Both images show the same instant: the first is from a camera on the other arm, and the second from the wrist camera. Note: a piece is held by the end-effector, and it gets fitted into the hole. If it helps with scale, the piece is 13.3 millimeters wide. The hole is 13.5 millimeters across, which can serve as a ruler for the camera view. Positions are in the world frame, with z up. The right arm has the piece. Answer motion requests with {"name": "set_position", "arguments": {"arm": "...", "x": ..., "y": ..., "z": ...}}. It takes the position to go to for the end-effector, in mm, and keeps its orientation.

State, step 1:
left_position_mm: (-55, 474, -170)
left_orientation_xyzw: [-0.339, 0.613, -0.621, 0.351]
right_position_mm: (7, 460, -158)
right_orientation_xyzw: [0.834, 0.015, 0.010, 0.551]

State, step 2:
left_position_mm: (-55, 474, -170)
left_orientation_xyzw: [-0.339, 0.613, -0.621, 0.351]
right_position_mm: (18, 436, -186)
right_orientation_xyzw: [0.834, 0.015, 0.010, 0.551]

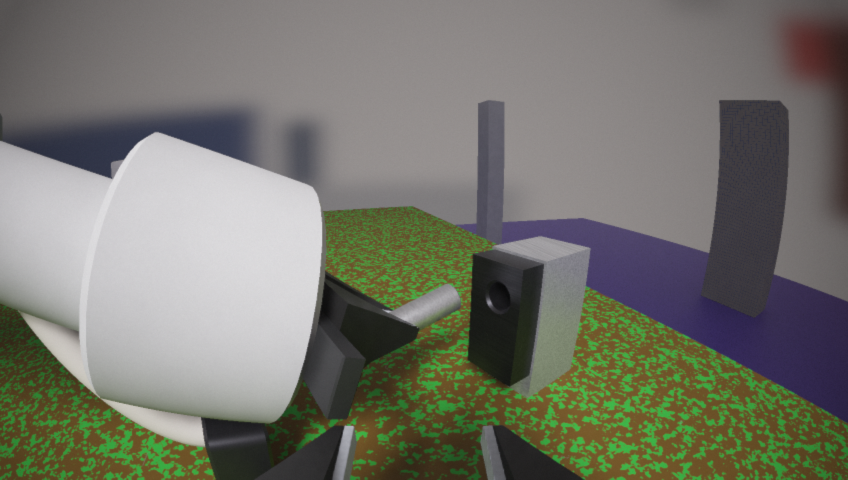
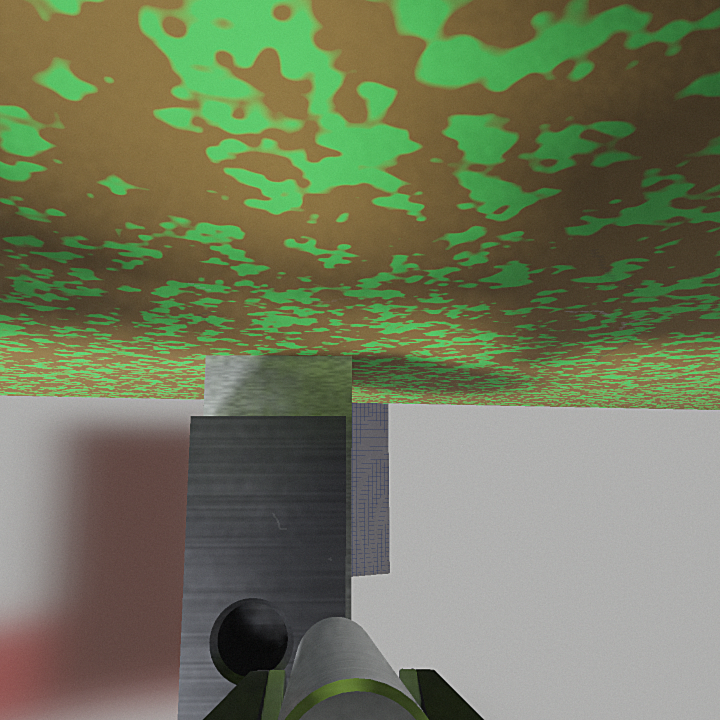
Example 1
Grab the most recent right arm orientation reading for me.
[0.834, 0.015, 0.010, 0.551]
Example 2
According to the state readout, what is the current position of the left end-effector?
(-55, 474, -170)
